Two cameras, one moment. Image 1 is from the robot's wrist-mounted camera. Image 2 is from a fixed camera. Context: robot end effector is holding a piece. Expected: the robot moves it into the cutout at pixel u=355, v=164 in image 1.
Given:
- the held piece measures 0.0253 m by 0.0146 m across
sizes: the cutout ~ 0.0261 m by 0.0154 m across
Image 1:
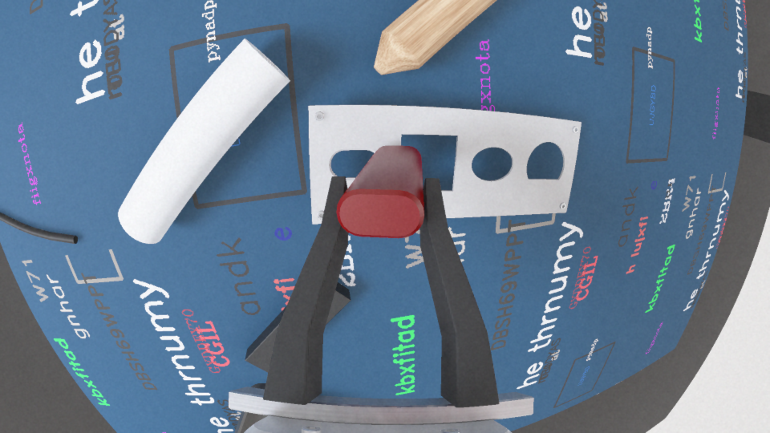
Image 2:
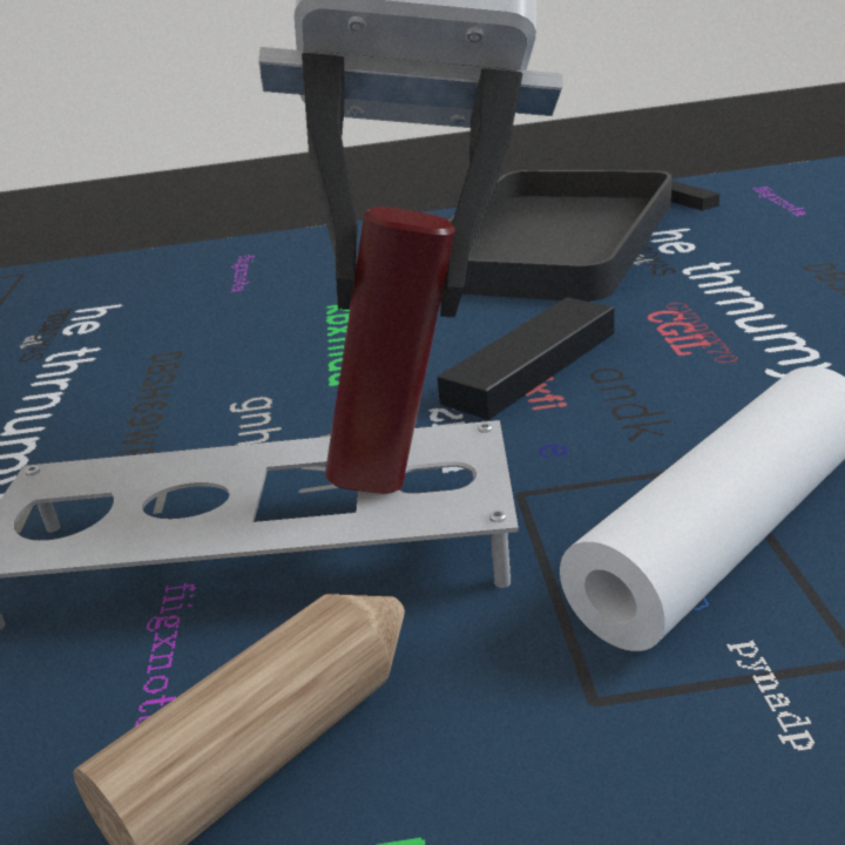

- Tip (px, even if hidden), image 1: (397, 158)
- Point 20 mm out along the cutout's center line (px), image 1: (359, 173)
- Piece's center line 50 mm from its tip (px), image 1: (390, 182)
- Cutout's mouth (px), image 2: (433, 477)
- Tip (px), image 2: (363, 480)
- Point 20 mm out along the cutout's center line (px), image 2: (427, 423)
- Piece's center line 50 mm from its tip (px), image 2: (388, 340)
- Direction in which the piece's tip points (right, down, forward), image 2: [-0.17, 0.85, 0.50]
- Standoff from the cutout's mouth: 3.3 mm
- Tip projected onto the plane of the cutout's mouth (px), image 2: (365, 489)
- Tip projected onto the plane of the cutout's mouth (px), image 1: (396, 157)
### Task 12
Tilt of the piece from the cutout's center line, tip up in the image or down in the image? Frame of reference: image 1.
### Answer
Down
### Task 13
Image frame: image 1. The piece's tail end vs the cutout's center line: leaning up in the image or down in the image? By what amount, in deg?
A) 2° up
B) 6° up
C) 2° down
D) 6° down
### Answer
A
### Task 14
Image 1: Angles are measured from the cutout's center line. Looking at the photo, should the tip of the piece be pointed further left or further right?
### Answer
It should be pointed further left.
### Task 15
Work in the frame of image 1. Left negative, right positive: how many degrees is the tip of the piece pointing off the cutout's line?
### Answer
16°
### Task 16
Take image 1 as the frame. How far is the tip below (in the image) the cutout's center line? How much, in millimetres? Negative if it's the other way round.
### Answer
-2.8
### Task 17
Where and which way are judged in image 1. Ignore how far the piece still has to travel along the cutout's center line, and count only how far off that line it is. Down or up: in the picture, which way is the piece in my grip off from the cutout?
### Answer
up
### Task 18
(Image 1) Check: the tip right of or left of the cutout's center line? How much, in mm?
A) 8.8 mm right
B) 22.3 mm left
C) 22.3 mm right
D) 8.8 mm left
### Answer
C
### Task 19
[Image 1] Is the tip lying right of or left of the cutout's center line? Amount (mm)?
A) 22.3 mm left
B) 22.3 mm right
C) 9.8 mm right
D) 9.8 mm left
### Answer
B
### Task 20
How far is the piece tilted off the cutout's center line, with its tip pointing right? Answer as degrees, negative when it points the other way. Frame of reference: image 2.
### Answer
-16
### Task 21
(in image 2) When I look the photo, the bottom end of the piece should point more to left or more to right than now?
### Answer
right
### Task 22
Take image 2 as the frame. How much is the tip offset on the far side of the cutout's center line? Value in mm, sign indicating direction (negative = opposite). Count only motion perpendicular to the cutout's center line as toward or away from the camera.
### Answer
-1.6
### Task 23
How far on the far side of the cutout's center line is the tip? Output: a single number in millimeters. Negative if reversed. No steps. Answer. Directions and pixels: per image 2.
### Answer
-1.6
